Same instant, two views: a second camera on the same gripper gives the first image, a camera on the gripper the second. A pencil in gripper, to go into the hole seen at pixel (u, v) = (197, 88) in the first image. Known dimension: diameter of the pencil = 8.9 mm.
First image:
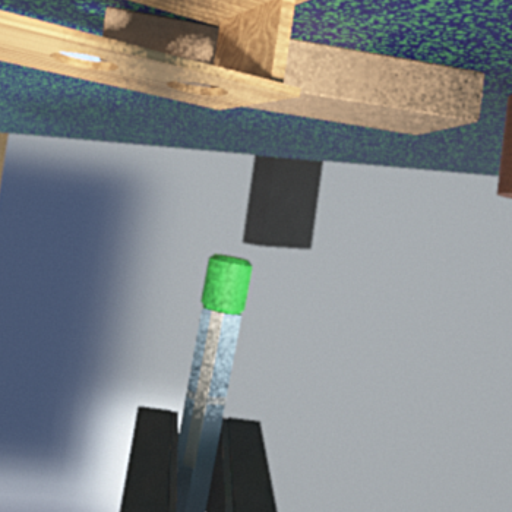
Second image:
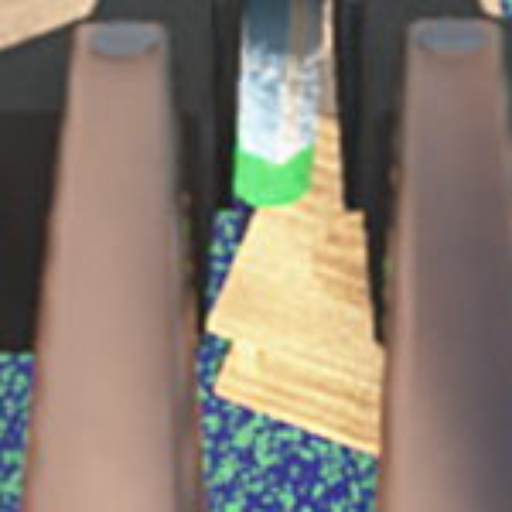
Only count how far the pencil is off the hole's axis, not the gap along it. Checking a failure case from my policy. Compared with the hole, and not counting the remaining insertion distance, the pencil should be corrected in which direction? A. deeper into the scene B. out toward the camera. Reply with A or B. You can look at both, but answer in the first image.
A
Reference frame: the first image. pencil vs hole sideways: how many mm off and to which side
12 mm, right
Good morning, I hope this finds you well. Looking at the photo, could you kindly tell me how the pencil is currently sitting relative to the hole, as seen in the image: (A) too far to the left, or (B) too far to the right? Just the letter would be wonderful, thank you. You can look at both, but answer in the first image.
B
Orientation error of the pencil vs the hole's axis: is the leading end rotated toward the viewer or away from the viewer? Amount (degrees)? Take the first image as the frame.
0°
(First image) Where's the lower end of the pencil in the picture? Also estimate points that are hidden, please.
[231, 256]
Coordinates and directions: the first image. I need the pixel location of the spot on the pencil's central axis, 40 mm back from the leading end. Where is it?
[193, 459]
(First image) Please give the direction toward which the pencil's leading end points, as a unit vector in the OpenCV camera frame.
[0.19, -0.98, 0.06]
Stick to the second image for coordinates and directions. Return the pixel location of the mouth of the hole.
[360, 259]
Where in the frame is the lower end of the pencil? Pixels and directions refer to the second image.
[272, 177]
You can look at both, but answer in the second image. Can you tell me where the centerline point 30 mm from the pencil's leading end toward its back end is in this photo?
[282, 23]
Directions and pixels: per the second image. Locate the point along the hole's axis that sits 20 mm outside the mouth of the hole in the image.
[365, 183]
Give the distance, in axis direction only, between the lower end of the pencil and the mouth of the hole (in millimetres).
34 mm
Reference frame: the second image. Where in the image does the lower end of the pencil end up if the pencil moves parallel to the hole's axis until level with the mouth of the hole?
[275, 309]
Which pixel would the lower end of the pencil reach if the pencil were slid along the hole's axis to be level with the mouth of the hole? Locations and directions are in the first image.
[255, 91]
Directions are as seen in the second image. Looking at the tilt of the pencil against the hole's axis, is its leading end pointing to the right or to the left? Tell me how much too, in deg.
left, 2°
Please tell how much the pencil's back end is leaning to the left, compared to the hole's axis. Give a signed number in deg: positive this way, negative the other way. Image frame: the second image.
-2
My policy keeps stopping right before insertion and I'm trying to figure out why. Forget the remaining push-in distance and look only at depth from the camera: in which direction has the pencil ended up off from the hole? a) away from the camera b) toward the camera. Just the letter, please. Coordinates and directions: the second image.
b
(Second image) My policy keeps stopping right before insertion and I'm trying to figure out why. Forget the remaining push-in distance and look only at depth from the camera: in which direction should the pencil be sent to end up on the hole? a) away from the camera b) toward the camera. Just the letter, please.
a
